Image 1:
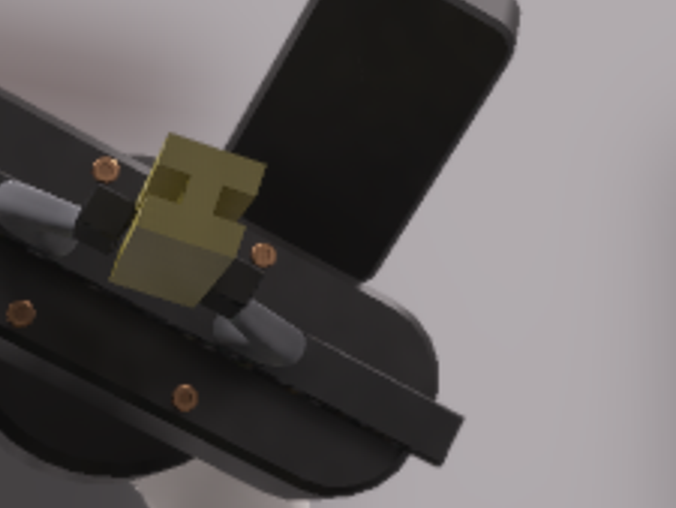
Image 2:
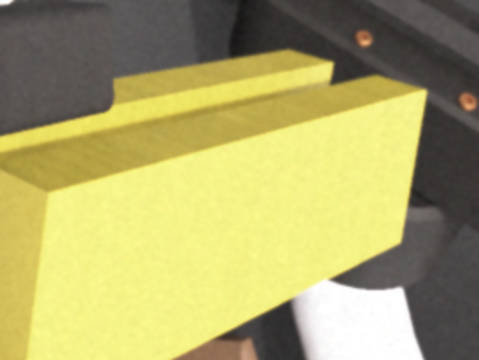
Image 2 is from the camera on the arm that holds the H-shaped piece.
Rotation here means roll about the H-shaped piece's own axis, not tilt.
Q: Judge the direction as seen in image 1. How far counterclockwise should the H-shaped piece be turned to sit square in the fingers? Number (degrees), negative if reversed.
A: -10
